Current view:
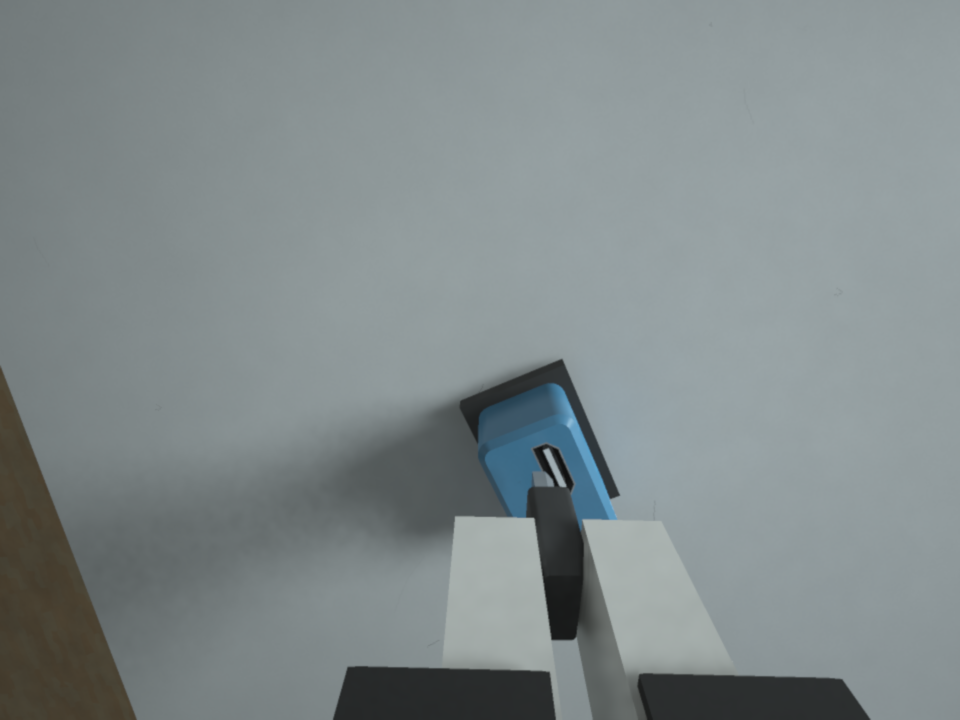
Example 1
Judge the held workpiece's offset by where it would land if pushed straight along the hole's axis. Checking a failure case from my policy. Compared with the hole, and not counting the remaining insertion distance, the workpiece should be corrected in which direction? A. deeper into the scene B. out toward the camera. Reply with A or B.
B
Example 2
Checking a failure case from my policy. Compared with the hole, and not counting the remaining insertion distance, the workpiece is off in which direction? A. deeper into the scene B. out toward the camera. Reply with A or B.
A
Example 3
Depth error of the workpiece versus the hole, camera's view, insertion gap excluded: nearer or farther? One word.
farther
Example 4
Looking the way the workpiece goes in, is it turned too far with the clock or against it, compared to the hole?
With it
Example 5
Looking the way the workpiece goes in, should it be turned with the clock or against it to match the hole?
Against it
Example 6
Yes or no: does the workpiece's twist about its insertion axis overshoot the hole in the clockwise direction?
Yes
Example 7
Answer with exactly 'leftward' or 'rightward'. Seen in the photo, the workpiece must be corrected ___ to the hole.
rightward
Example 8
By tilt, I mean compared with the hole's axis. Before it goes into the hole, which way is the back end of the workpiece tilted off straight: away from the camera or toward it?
The back end is tilted 3° away from the camera.
